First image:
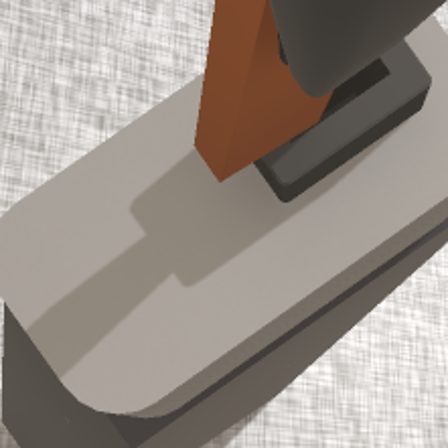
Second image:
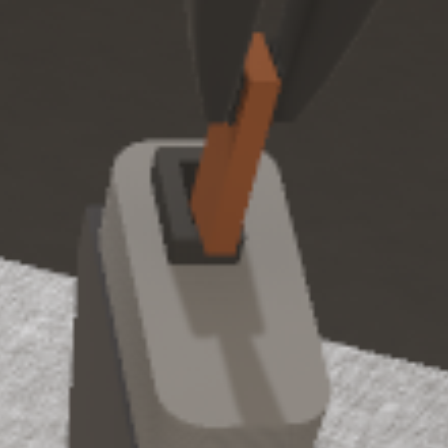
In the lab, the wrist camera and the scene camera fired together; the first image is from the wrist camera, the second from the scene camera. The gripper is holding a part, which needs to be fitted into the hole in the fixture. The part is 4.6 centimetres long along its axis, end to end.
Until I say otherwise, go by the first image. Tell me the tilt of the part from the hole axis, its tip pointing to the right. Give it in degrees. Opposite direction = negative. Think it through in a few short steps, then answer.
Tip at (257, 134)
10 mm back along its center line: (267, 101)
If it were straight, that would be at (253, 103)
The difference has a component of 14.2 px to the right
At about 7.45 px/mm, that's 14.2 / 7.45 = 1.9 mm
Its tail end leans asin(1.9 / 10) = 11° that way, so its tip points to the left
Answer: -11
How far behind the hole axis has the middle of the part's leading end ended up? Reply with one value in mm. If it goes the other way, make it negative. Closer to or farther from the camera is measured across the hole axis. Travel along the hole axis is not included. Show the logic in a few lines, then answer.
The first image: tip at (257, 134), hole at (327, 89)
The second image: tip at (211, 230), hole at (200, 192)
Let g be the gap along the axis, d the offset away from the first image's camera, and s the offset to the right in the first image
s ≈ -10.5 mm
In the first image it looks -7.0 mm out along the axis: 0.43 g + 0.9 d + 0.09 s = -7.0
In the second image it looks -7.4 mm out along the axis: 0.69 g + 0.2 d + 0.69 s = -7.4
Solving: g = 2.0 mm, d = -7.7 mm
Answer: -7.7
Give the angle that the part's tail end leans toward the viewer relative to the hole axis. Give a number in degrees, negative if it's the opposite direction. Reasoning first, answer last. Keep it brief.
Tip at (257, 134)
10 mm back along its center line: (267, 101)
If it were straight, that would be at (253, 103)
The difference has a component of 3.5 px away from the viewer
At about 7.41 px/mm, that's 3.5 / 7.41 = 0.5 mm
Its tail end leans asin(0.5 / 10) = 3° that way, so its tip points toward the viewer
Answer: -3
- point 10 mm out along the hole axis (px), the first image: (331, 55)
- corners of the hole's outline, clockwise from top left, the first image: (264, 106), (364, 36), (391, 73), (290, 143)
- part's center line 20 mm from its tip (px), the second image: (230, 156)
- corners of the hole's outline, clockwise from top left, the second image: (178, 161), (208, 161), (222, 222), (192, 223)
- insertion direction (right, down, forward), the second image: [-0.12, 0.56, 0.82]
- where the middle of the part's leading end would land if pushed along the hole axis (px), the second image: (210, 236)
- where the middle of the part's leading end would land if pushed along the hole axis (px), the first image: (257, 139)
